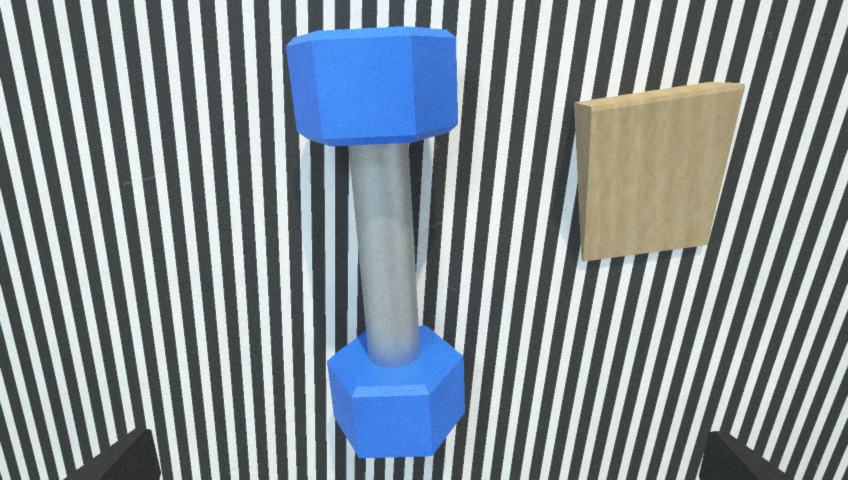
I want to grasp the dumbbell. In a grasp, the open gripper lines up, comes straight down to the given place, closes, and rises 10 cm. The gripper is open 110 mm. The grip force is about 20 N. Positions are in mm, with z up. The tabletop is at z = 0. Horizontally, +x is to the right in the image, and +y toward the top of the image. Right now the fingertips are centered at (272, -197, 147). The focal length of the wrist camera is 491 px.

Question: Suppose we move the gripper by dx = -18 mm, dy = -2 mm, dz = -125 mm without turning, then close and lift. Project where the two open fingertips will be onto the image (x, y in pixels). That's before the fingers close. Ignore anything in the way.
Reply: (264, 247) and (512, 247)

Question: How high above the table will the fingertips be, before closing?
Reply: 22 mm

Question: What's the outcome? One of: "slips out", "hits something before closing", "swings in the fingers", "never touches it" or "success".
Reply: success

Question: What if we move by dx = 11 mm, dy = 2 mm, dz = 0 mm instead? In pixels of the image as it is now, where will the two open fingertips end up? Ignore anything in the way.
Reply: (210, 442) and (763, 444)

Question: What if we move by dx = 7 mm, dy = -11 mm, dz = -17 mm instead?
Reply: (232, 436) and (687, 438)

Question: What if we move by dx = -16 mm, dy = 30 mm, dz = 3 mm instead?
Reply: (27, 326) and (651, 327)

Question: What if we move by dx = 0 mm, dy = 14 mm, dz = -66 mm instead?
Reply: (256, 263) and (602, 264)
